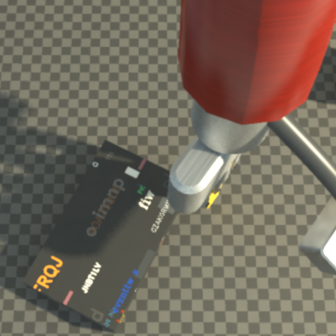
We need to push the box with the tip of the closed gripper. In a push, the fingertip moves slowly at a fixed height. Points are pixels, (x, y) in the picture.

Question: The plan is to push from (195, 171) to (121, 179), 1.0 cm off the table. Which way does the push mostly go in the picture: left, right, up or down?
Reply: left

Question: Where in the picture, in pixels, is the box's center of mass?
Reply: (110, 233)

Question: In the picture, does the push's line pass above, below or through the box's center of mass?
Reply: Above it

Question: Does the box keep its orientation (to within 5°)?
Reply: No
